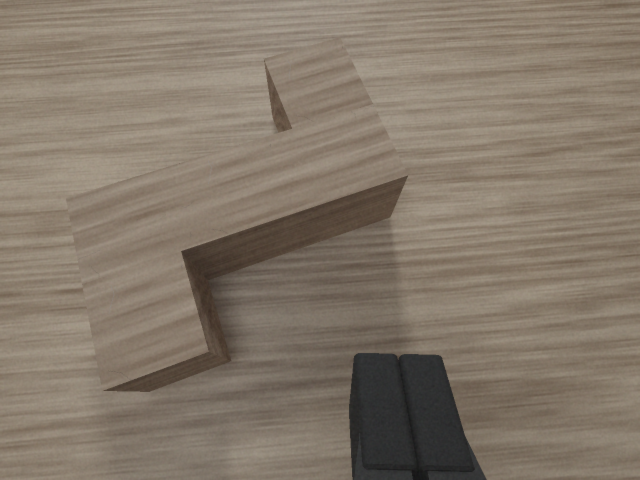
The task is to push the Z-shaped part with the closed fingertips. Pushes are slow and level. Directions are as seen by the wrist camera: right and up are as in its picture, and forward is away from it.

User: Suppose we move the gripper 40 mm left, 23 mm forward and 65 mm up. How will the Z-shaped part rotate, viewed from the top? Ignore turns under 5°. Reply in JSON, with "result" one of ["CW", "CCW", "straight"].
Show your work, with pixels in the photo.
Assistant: The push goes from [392, 384] to [238, 127].
In the photo, it goes mostly up.
The center of mass is at [247, 208]. Projected to the push's height, it's at [245, 201].
The push's line passes right of the center of mass.
Pushing up, right of the center of mass, turns it counterclockwise.
Answer: {"result": "CCW"}

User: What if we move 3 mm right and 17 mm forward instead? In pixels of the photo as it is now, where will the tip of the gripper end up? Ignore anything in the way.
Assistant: [392, 362]

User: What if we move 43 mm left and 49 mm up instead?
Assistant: [206, 169]
